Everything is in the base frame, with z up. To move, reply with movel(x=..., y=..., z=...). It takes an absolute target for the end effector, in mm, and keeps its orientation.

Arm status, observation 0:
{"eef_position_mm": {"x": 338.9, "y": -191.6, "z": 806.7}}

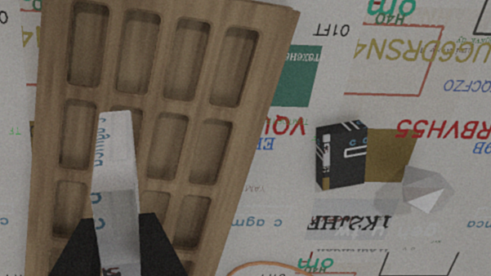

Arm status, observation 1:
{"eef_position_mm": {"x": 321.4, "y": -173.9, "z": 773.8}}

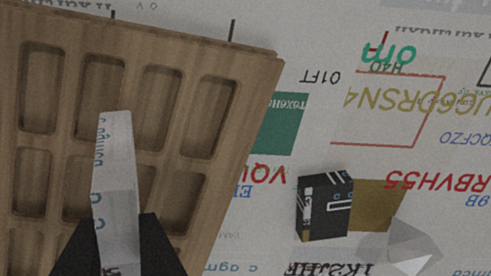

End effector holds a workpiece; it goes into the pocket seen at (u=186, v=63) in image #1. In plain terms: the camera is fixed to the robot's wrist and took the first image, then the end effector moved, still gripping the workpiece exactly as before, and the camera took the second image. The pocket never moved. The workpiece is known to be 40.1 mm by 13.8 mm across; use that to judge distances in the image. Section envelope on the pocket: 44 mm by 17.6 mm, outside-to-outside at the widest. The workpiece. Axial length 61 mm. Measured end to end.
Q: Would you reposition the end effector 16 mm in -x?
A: movel(x=305.4, y=-173.9, z=773.8)
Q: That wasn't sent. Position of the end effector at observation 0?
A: {"x": 338.9, "y": -191.6, "z": 806.7}
